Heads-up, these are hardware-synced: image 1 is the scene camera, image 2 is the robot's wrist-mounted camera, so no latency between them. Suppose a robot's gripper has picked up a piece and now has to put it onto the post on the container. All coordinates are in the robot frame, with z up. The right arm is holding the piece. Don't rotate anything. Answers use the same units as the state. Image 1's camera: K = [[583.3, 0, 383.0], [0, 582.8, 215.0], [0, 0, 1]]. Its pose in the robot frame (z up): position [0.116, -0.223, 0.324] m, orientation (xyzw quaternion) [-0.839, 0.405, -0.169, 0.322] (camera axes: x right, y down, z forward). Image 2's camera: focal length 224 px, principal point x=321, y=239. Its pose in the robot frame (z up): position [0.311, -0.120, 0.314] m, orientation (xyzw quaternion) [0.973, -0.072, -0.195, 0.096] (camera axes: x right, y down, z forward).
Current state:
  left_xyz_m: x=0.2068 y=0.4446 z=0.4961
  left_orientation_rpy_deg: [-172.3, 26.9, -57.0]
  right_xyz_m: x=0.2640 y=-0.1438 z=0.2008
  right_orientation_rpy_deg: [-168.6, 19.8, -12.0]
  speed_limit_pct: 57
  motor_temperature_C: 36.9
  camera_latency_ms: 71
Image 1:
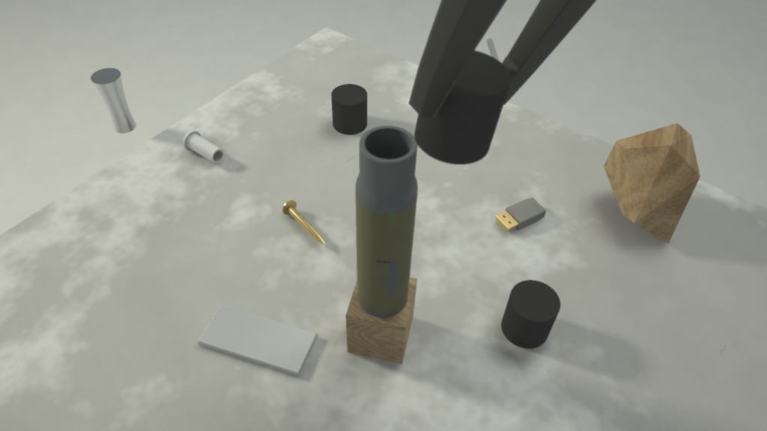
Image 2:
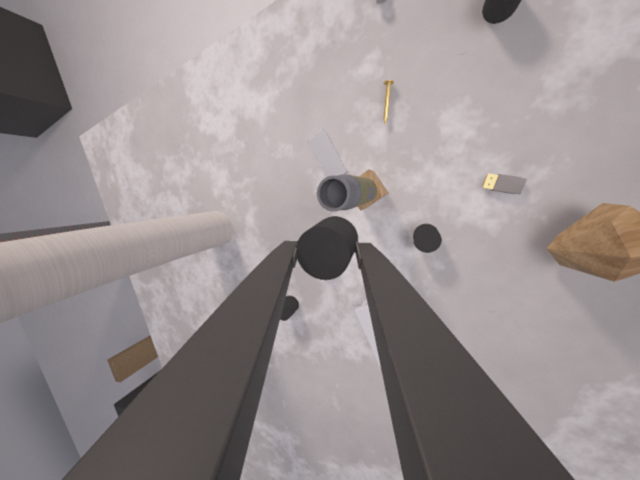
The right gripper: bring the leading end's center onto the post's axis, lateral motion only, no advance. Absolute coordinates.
x=0.2618 y=-0.1165 z=0.2008
